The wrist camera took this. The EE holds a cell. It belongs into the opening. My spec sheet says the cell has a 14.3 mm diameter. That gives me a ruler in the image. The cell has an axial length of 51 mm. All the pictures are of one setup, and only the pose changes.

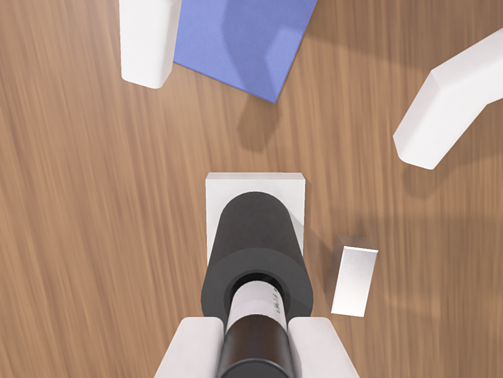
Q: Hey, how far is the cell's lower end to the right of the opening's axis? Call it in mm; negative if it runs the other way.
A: 0.0
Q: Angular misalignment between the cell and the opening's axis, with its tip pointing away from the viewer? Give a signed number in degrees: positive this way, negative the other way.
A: +11
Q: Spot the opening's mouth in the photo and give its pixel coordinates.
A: x=257, y=300
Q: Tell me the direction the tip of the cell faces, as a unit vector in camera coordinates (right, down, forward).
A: [0.02, -0.04, 1.00]
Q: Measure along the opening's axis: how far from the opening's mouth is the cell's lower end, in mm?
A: 2.8 mm

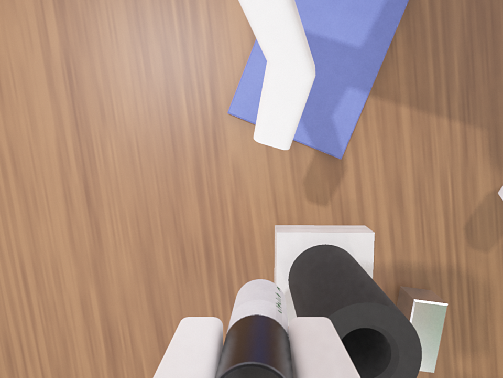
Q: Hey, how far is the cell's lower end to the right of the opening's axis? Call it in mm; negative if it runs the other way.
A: -23.6
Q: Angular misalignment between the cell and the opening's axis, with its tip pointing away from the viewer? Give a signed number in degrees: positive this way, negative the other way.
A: +4
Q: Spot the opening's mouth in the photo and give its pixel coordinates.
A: x=365, y=357
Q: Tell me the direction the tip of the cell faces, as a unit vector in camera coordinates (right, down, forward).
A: [0.05, -0.06, 1.00]
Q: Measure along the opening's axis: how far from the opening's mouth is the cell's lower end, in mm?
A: 0.6 mm
